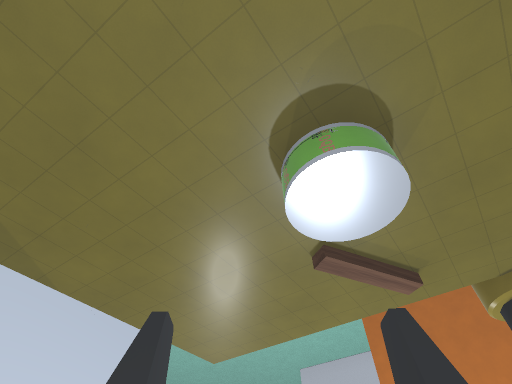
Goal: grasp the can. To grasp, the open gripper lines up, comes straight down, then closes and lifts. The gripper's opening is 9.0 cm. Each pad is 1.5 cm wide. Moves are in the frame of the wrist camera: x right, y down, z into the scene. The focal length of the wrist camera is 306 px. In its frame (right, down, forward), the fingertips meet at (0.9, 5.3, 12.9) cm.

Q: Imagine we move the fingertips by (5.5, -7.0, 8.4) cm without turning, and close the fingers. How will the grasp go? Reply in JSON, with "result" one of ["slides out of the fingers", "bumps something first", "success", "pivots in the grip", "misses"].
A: {"result": "success"}

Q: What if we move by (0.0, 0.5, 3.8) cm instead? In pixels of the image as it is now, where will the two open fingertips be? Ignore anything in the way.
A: (190, 299) and (355, 296)

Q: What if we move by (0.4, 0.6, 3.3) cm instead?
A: (195, 304) and (364, 302)

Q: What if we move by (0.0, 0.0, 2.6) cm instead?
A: (185, 297) and (363, 295)

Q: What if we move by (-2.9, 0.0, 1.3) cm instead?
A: (117, 306) and (311, 303)

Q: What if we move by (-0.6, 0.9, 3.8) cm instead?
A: (178, 306) and (344, 304)

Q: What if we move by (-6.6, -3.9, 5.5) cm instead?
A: (86, 214) and (237, 213)

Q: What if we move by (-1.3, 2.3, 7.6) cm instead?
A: (183, 306) and (317, 304)

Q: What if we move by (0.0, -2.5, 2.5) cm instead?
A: (184, 247) and (364, 245)
